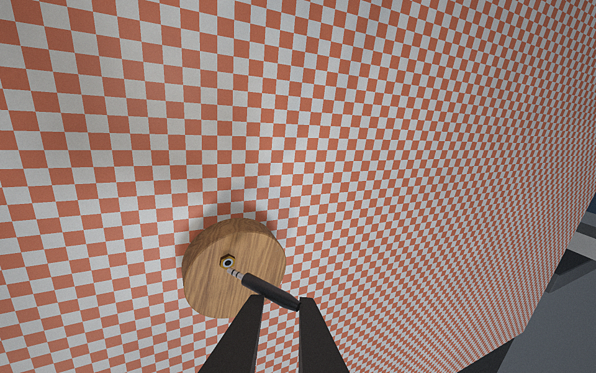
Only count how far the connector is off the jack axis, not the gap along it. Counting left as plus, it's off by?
1.1 mm
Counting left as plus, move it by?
-1.1 mm
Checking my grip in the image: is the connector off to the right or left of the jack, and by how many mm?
Left, 1.1 mm
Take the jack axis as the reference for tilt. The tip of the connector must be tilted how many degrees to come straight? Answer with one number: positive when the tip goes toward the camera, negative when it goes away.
-7°
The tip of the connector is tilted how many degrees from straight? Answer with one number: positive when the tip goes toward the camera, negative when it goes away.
+7°
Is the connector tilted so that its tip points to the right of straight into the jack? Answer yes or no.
no
